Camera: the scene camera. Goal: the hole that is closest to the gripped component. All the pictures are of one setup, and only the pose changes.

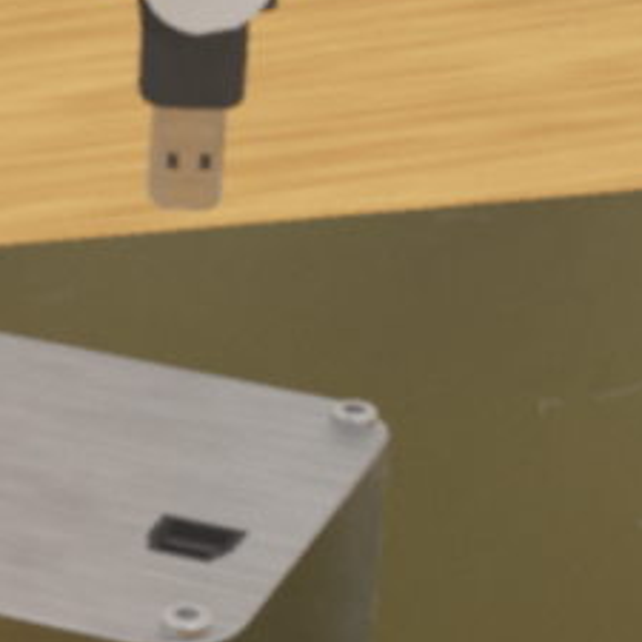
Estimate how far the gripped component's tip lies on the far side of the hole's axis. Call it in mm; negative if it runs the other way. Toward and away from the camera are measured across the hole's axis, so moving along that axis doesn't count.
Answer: -5.7
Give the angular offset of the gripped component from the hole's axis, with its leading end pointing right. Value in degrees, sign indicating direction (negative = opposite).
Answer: 0
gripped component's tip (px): (184, 198)
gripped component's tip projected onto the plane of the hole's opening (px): (161, 559)

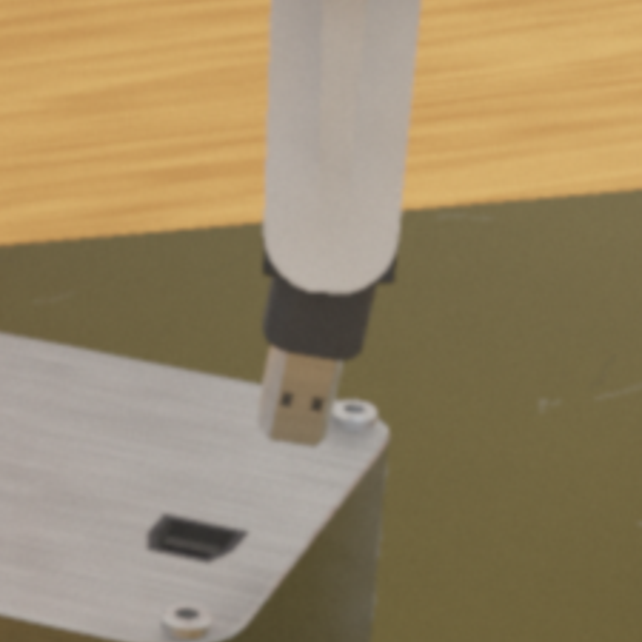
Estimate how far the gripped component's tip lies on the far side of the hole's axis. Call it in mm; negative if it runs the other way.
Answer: +5.7
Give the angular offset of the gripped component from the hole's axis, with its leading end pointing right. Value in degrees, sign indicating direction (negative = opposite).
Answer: -7
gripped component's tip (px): (291, 430)
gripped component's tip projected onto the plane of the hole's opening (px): (284, 524)

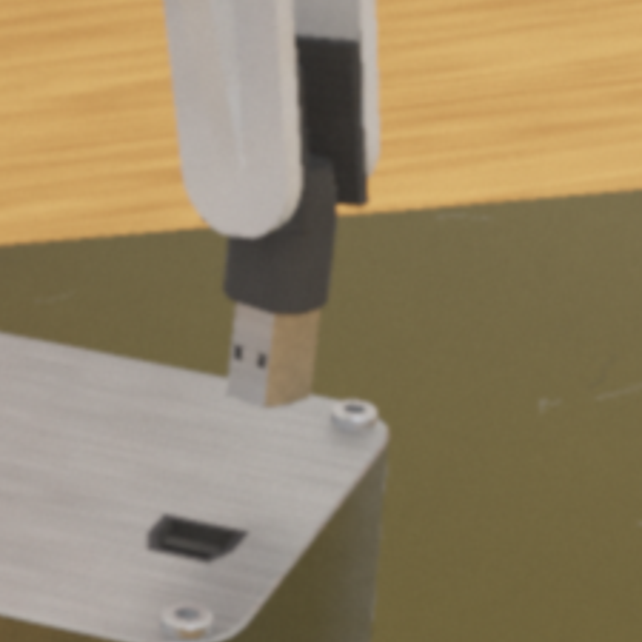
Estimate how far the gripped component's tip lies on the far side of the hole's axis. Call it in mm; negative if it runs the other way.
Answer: +17.3
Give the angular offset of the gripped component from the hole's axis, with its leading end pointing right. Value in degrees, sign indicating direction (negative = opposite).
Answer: -2
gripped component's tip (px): (264, 396)
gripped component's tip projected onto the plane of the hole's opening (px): (258, 479)
